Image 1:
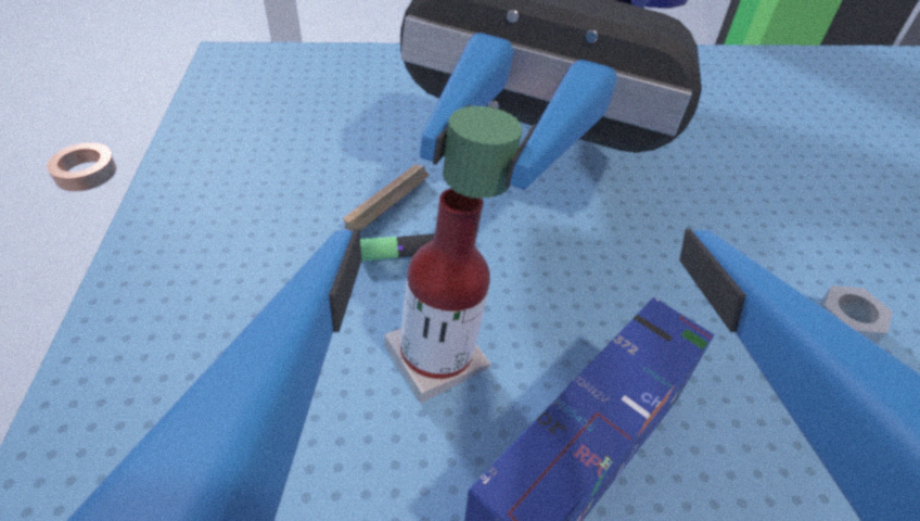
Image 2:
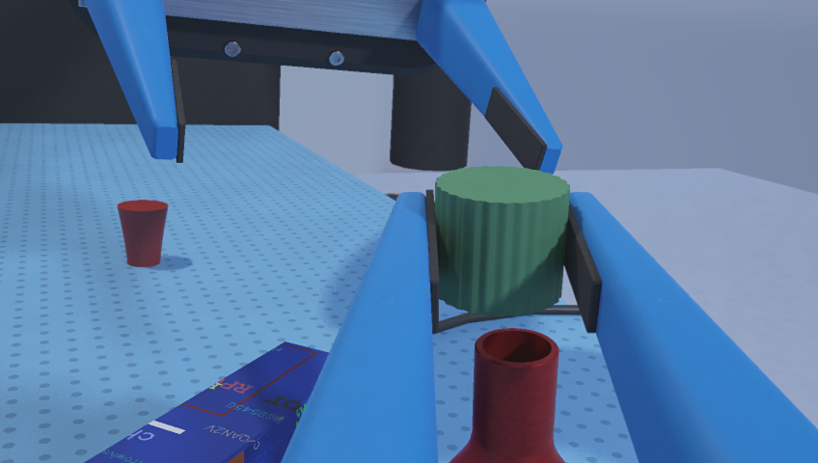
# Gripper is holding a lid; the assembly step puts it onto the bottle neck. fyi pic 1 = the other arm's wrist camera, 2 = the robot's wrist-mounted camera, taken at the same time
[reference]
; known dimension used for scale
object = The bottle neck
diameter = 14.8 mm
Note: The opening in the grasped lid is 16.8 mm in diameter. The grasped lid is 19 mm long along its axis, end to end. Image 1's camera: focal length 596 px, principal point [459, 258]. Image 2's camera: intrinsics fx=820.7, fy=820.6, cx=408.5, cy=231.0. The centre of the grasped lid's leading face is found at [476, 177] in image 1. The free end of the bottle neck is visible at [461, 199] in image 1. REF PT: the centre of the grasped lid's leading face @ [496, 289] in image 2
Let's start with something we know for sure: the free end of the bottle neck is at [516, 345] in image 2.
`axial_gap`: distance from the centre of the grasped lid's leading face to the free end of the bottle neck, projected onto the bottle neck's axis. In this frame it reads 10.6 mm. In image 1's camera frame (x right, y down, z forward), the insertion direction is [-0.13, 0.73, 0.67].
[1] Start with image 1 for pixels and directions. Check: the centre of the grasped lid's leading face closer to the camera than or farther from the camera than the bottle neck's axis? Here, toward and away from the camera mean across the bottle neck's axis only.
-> closer
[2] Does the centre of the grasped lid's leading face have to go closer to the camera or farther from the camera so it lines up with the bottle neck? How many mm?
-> farther, 1.3 mm
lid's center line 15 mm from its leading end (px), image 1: [483, 136]
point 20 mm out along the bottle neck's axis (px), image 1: [470, 147]
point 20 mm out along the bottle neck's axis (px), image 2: [521, 238]
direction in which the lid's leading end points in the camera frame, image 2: [-0.01, 0.94, 0.33]
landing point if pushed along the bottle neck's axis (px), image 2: [494, 344]
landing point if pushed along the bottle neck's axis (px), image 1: [472, 203]
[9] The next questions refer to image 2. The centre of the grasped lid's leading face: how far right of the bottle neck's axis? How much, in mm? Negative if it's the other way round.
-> -3.9
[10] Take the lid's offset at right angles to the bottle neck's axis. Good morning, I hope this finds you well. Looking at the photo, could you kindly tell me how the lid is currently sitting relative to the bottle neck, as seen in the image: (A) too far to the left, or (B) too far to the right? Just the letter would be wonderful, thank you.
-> A
